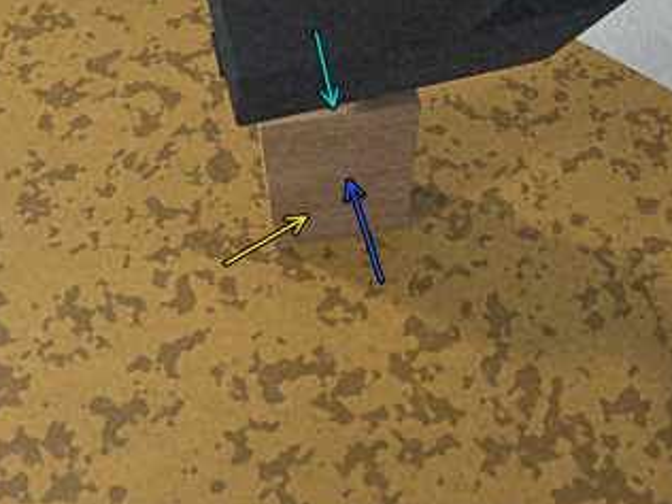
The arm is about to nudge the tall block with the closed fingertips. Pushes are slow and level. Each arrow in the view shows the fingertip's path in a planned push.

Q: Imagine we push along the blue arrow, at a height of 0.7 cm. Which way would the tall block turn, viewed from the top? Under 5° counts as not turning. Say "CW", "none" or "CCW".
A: CCW
